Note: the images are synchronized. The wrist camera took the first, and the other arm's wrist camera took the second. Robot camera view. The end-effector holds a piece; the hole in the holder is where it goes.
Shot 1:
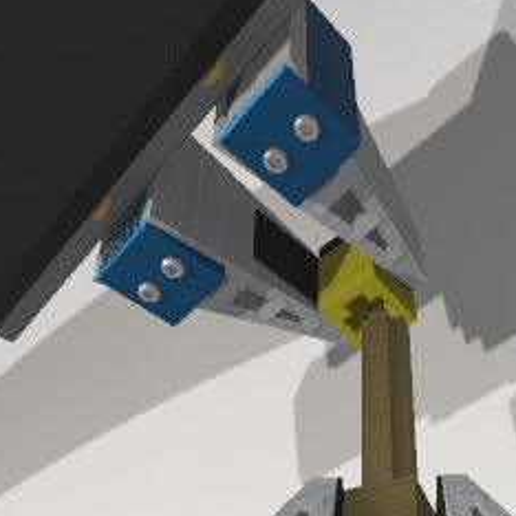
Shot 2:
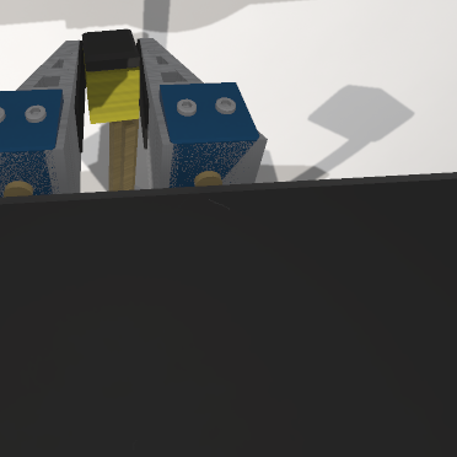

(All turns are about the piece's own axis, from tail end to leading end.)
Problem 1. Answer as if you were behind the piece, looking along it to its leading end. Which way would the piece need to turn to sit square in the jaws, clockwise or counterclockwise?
Clockwise
